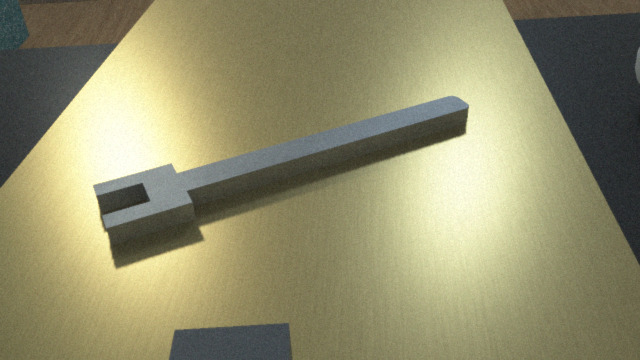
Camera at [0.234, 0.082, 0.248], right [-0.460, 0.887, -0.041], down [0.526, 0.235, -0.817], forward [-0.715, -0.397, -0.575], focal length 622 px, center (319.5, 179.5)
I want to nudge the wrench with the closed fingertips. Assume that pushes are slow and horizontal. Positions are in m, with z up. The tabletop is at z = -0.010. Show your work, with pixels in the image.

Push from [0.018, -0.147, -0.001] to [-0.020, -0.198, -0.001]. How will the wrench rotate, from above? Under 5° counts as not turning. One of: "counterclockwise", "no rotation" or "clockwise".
Center of mass: [284, 160]
Path: [170, 236] to [147, 184]
Looking along the push, its line passes 0.098 m left of the center of mass.
Pushing on the left turns it clockwise.
Answer: clockwise
